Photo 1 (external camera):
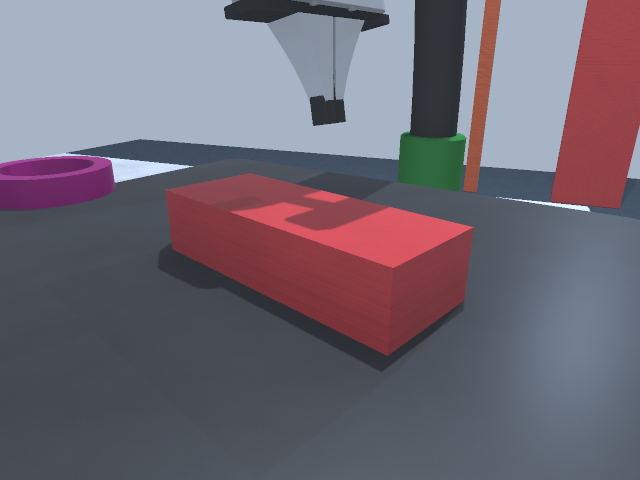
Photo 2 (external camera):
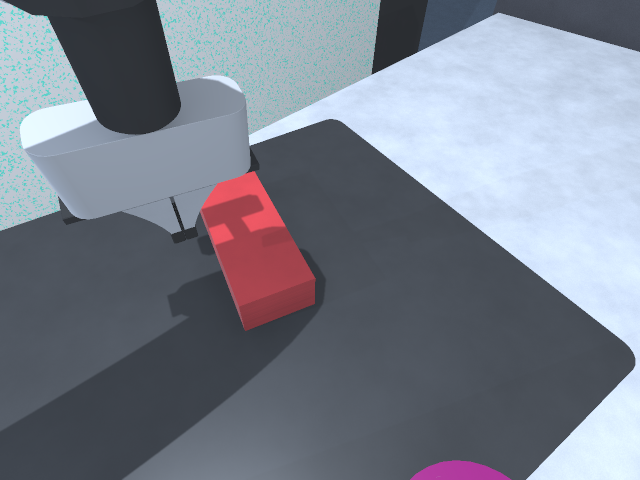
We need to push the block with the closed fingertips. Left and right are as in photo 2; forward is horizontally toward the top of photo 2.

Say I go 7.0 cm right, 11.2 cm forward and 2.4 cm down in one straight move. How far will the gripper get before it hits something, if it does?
All the way
